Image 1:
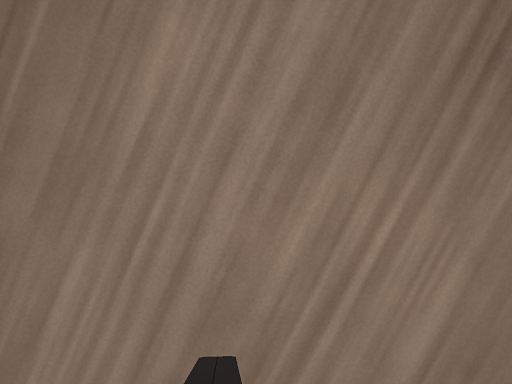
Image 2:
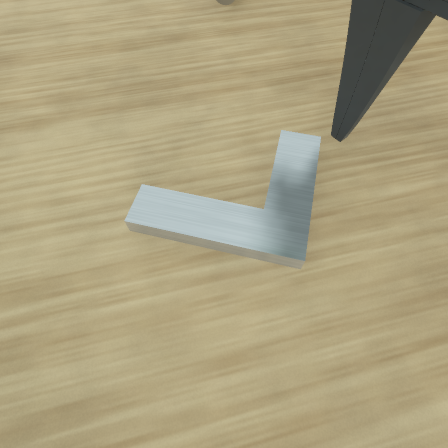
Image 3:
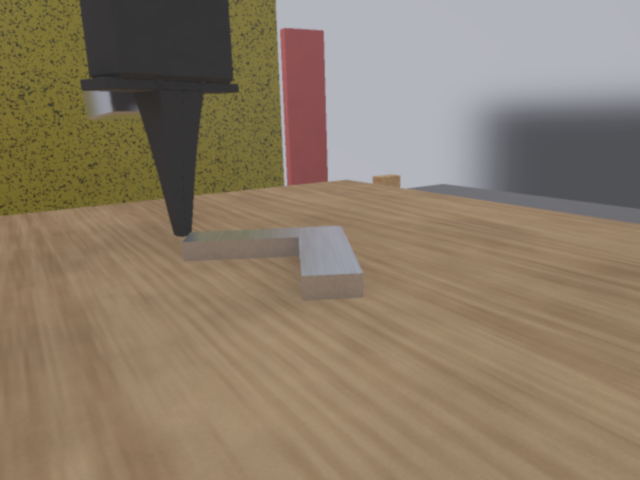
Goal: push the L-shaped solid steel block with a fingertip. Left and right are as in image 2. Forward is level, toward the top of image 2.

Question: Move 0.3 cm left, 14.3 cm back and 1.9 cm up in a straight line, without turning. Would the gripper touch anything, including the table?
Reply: No.
